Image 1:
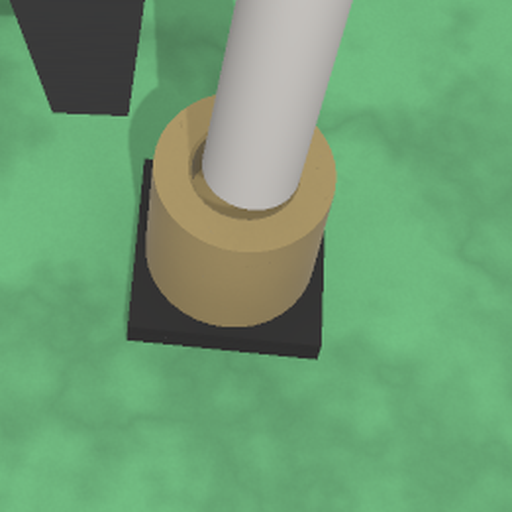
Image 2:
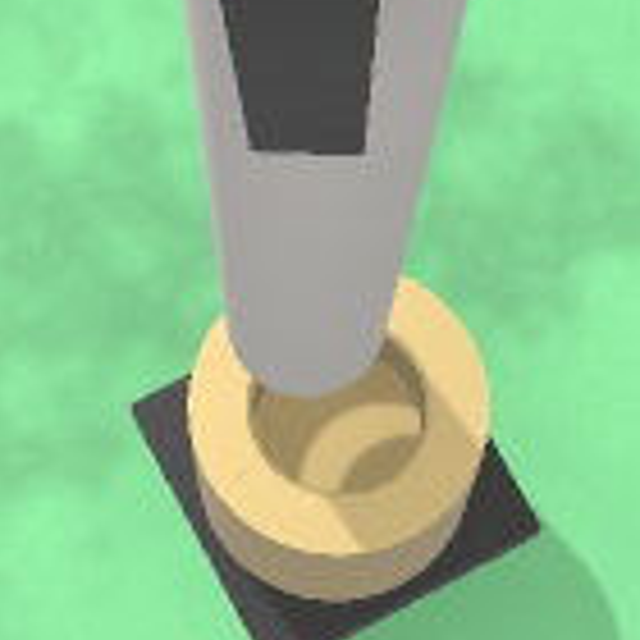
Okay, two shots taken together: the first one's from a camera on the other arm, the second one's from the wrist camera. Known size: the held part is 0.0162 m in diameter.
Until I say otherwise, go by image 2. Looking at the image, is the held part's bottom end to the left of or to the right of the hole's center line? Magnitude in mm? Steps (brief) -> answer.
Tip at (306, 317), hole at (339, 405)
Gap along the axis ≈ 12.6 mm
Pushed straight in, it lands at (305, 349)
Its miss has a component of 33.7 px to the left
Scale that way ≈ 9.5 px/mm
Offset = 33.7 / 9.5 = 3.5 mm
Answer: Left, 3.5 mm
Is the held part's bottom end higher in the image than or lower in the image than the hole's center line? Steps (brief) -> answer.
Tip at (306, 317), hole at (339, 405)
Gap along the axis ≈ 12.6 mm
Pushed straight in, it lands at (305, 349)
Its miss has a component of 55.7 px toward the top of the picture
Scale that way ≈ 9.22 px/mm
Offset = 55.7 / 9.22 = 6.0 mm
Answer: Higher
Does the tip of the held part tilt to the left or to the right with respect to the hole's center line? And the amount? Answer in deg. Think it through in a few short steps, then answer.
Tip at (306, 317)
50 mm back along its center line: (312, 214)
If it were straight, that would be at (309, 154)
The difference has a component of 2.3 px to the right
At about 12.25 px/mm, that's 2.3 / 12.25 = 0.2 mm
Its upper end leans asin(0.2 / 50) = 0° that way
Answer: 0 degrees
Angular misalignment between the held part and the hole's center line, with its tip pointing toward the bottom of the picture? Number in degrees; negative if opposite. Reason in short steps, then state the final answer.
Tip at (306, 317)
50 mm back along its center line: (312, 214)
If it were straight, that would be at (309, 154)
The difference has a component of 59.3 px toward the bottom of the picture
At about 11.63 px/mm, that's 59.3 / 11.63 = 5.1 mm
Its upper end leans asin(5.1 / 50) = 6° that way, so its tip points toward the top of the picture
Answer: -6
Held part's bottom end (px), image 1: (251, 168)
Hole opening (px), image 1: (244, 169)
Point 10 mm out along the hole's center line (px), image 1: (250, 139)
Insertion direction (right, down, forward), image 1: [-0.02, 0.56, 0.83]
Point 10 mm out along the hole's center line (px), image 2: (341, 382)
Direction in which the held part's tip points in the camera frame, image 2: [-0.01, 0.18, 0.98]
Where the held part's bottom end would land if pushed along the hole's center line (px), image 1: (243, 205)
